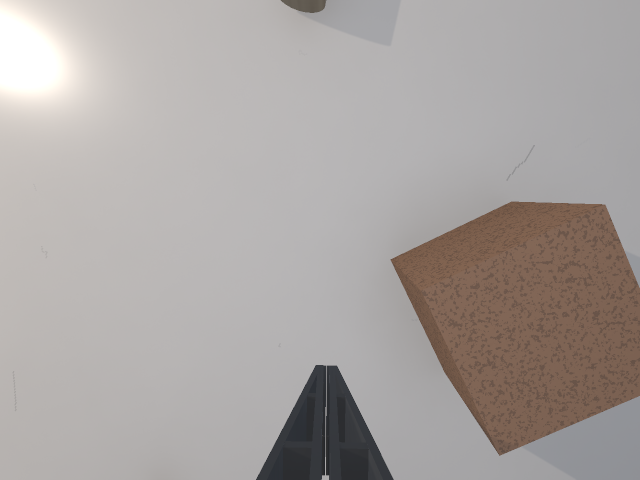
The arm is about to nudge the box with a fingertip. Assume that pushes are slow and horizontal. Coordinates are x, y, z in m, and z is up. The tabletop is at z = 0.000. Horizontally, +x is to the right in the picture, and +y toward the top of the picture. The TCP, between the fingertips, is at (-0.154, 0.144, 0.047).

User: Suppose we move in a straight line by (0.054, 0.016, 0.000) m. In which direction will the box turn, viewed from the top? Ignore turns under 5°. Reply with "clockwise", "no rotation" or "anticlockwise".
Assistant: no rotation

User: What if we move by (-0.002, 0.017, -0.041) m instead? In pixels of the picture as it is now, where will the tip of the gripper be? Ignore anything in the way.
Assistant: (321, 303)

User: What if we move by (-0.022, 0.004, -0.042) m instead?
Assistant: (281, 328)

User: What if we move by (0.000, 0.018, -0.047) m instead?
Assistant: (326, 298)
